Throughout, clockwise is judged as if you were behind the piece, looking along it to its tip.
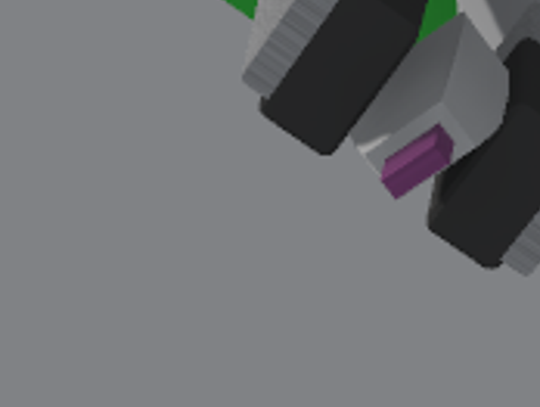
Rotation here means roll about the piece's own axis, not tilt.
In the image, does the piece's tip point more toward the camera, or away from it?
Toward

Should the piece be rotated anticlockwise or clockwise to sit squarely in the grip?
Clockwise
